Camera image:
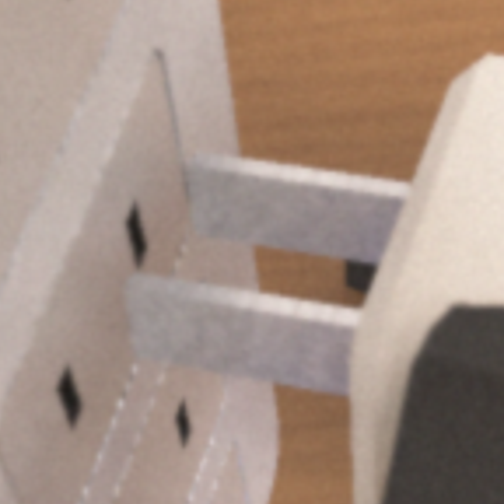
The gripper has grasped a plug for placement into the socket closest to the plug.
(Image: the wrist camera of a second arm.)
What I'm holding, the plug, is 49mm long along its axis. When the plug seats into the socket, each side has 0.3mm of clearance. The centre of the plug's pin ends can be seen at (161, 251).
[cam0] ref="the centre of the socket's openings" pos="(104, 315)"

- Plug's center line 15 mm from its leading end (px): (377, 287)
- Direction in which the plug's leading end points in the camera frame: [-0.95, -0.17, 0.26]
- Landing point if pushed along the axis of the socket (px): (131, 243)
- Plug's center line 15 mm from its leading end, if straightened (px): (375, 308)
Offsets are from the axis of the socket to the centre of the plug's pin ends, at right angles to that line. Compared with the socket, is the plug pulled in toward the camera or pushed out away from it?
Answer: Pushed out
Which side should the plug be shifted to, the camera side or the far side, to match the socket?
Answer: The camera side, 2 mm.
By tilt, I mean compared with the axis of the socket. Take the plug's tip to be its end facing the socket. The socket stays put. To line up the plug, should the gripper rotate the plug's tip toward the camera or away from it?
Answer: Rotate the tip 3° toward the camera.
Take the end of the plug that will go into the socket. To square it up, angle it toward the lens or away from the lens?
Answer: Toward the lens
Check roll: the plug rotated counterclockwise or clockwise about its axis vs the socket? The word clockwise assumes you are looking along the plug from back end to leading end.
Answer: Clockwise
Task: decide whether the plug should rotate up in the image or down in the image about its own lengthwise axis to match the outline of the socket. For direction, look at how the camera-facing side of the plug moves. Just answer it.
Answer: Down
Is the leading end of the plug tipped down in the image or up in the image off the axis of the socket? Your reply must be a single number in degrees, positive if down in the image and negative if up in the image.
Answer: 5
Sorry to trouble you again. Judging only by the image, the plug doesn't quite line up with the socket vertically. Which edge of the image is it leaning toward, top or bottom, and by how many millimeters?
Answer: Top, 5 mm
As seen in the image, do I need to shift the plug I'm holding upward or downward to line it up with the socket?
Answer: downward
